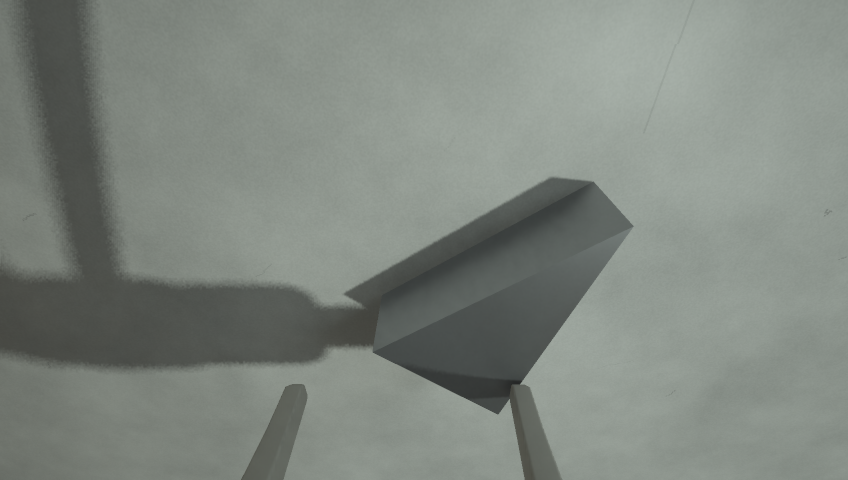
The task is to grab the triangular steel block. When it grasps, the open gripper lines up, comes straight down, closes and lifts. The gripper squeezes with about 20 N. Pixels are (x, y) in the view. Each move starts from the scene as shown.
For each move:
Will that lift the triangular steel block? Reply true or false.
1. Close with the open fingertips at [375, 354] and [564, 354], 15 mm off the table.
false
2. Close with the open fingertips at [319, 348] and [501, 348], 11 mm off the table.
false
